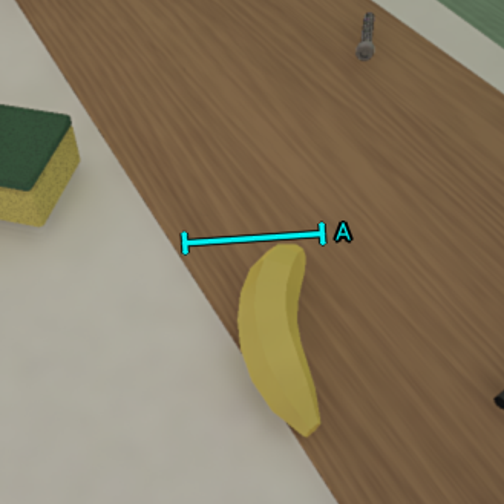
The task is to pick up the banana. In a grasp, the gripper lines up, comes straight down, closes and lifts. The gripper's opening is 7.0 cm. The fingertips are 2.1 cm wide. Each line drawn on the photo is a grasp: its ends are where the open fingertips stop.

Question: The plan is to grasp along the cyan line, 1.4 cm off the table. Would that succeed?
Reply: No
